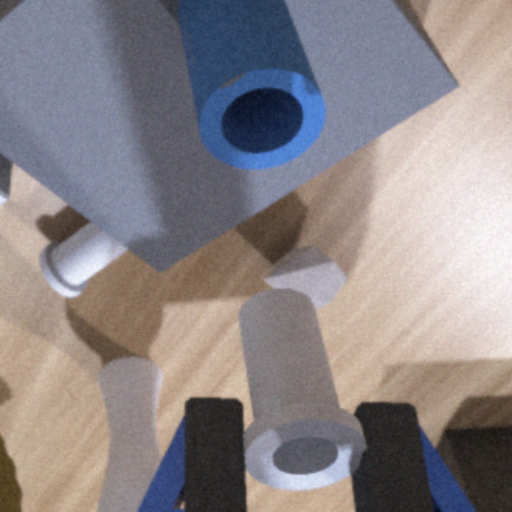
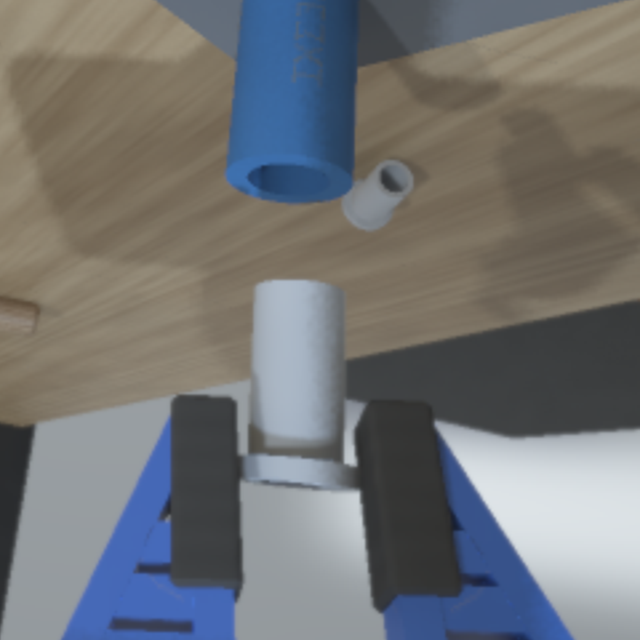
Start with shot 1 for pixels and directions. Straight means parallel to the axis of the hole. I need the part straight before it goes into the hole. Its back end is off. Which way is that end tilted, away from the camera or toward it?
Toward the camera.
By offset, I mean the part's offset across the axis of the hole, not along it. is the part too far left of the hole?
yes
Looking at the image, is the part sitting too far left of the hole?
Yes
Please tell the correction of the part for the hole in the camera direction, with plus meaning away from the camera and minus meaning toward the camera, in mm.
-14.7 mm
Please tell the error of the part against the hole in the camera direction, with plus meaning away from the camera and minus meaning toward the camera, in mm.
+14.7 mm
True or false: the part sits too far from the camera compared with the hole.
True
